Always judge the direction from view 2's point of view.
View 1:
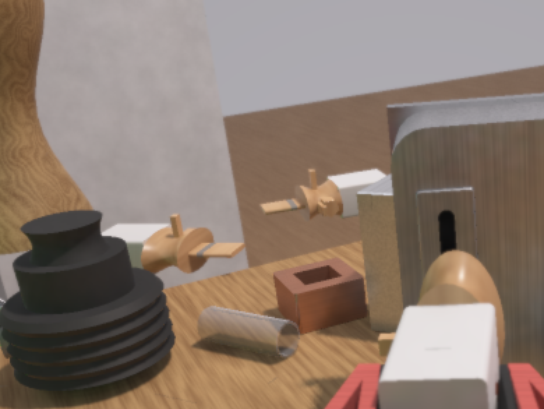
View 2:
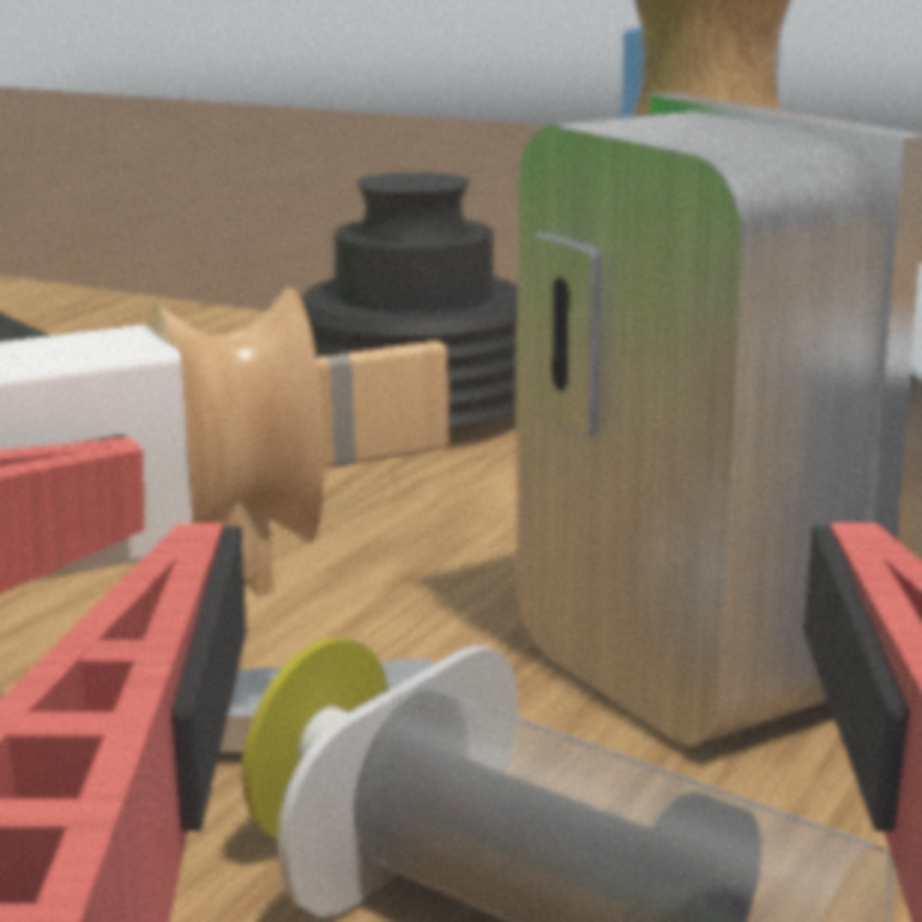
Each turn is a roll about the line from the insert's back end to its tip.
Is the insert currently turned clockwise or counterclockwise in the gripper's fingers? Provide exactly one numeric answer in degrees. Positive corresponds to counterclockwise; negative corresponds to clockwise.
+6.0
